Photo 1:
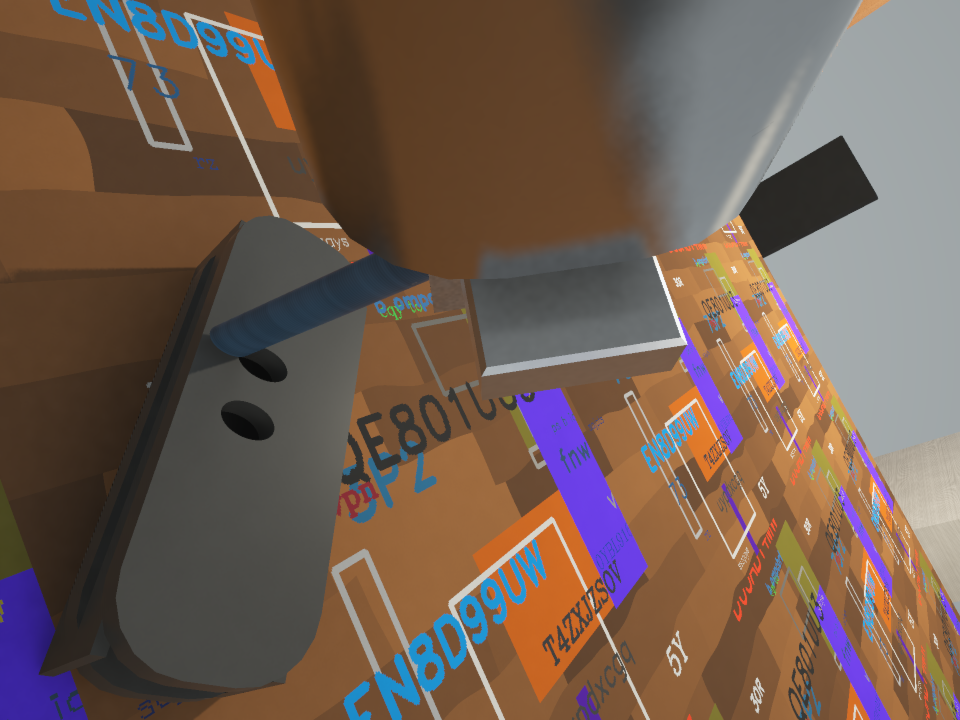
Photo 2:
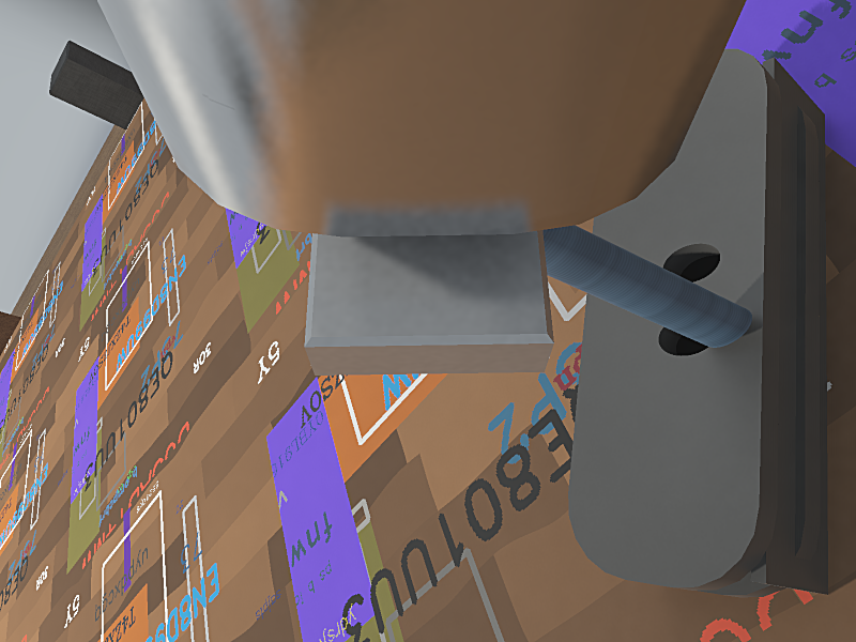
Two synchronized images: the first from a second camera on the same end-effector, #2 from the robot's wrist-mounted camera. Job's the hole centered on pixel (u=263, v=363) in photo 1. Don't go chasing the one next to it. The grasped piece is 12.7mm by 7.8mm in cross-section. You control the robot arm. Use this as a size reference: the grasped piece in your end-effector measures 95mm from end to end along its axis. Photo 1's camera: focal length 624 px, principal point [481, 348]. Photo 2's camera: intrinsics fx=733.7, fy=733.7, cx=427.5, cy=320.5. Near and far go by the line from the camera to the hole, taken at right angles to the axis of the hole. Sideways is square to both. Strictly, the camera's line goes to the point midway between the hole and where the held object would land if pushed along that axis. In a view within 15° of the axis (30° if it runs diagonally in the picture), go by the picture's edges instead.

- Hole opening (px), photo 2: [687, 335]
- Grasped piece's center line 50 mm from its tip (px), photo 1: [383, 274]
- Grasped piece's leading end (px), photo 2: [726, 327]
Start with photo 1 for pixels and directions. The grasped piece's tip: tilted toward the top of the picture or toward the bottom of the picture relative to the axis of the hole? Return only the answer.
Up
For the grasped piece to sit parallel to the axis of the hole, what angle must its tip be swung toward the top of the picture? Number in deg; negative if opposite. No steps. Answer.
-12
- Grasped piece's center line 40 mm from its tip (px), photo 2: [583, 261]
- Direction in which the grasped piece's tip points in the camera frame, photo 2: [0.85, 0.32, 0.43]
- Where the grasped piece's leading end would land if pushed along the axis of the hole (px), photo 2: [732, 331]
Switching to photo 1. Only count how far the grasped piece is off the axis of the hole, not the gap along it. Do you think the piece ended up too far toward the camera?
Yes
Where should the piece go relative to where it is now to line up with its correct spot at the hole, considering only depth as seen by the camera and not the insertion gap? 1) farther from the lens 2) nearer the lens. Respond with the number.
1
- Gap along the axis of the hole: 2.5 mm
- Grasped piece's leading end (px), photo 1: [231, 341]
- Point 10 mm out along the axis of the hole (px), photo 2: [662, 322]
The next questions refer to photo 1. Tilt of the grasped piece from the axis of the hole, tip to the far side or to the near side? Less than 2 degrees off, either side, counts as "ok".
Near side
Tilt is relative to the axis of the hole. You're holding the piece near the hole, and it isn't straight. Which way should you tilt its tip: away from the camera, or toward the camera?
away
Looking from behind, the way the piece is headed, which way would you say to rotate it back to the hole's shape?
Clockwise.
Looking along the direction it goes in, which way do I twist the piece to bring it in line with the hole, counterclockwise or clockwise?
Twist it 14° clockwise.
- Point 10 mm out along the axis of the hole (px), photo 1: [283, 347]
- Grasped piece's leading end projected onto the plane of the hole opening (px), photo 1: [226, 345]
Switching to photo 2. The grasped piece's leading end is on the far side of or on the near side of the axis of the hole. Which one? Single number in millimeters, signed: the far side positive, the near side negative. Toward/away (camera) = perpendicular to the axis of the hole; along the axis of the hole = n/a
-9.0
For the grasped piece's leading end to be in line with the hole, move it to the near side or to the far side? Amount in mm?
Far side, 9.0 mm
